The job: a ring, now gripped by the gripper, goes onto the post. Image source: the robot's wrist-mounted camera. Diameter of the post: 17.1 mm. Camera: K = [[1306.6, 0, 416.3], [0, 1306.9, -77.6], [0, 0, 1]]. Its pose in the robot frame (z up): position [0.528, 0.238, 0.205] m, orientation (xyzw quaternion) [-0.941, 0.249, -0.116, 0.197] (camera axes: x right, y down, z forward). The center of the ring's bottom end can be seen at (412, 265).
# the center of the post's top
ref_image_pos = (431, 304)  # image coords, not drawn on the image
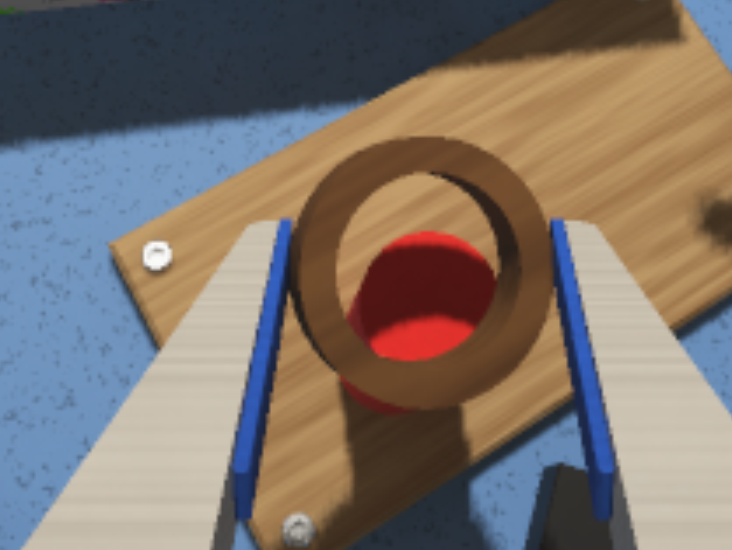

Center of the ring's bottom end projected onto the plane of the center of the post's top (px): (400, 285)
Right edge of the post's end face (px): (502, 305)
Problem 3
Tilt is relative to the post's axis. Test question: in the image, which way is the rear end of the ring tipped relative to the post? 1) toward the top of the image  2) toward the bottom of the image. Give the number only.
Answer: 2
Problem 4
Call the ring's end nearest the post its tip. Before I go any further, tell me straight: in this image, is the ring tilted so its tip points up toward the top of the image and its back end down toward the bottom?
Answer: Yes
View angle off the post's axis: 12°
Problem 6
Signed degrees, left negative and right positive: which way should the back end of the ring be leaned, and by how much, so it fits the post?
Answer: -8°
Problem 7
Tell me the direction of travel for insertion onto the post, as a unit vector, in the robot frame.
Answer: [0.00, 0.00, -1.00]
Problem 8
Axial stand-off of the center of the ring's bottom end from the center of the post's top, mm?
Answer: Hard to tell when looking along the axis: roughly 0 to 14 mm. A side view would settle it.
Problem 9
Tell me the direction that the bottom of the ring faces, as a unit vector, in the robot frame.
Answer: [0.01, 0.28, -0.96]
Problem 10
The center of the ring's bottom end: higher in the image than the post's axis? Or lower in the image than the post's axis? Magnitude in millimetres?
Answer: 2.1 mm higher
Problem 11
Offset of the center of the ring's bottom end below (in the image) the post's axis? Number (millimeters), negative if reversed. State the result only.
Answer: -2.1
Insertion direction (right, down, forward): [-0.12, 0.43, 0.90]
